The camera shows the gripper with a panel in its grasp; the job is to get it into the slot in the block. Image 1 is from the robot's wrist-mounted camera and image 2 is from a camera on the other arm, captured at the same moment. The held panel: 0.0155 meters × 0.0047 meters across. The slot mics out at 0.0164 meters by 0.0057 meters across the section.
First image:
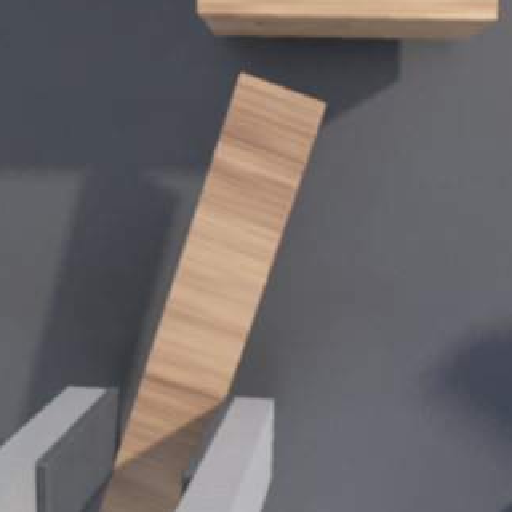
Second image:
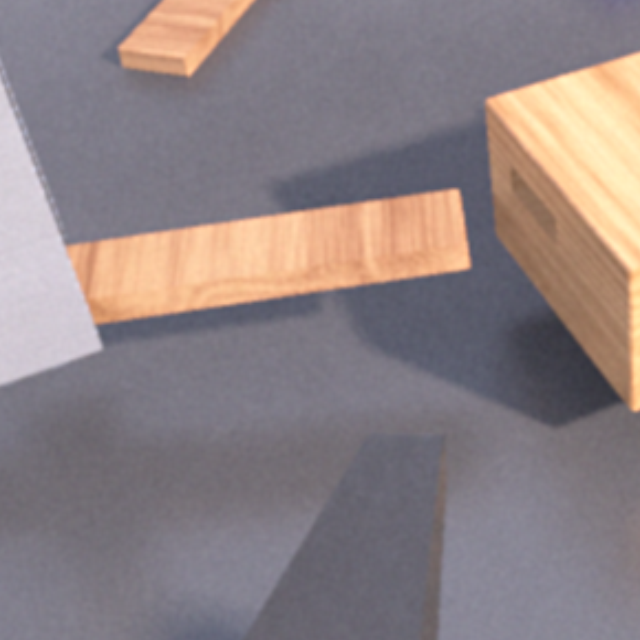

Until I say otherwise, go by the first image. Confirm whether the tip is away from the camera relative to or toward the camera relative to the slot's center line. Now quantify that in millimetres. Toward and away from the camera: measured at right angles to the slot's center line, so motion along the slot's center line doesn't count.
away, 3.0 mm
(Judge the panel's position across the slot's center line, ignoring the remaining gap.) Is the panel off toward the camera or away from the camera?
away from the camera
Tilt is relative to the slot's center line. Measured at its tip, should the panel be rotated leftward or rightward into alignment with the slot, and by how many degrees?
Leftward, 19°
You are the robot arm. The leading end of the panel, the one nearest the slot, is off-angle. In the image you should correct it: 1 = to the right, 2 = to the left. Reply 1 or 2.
2
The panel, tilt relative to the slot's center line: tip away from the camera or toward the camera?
toward
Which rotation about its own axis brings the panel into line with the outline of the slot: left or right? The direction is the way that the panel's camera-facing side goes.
right
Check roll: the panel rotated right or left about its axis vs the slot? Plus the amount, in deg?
left, 5°
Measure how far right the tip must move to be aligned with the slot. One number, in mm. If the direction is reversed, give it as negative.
3.5
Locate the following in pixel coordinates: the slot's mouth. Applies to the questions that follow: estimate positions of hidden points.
(303, 24)
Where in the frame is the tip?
(283, 88)
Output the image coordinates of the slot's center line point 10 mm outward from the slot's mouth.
(303, 84)
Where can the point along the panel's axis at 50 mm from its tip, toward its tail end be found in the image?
(198, 347)
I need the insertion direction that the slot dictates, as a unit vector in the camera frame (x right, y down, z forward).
[0.01, -0.98, -0.18]
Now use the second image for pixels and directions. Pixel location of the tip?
(464, 227)
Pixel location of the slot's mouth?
(533, 204)
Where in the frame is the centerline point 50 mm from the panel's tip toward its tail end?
(144, 274)
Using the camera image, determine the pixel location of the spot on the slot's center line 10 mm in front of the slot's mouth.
(475, 224)
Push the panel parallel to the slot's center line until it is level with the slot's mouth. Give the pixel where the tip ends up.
(524, 207)
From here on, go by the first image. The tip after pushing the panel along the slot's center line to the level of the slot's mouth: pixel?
(283, 26)
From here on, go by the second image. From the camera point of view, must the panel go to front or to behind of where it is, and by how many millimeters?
To front, 4.6 mm
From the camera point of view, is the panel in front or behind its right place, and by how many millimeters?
Behind, 4.6 mm
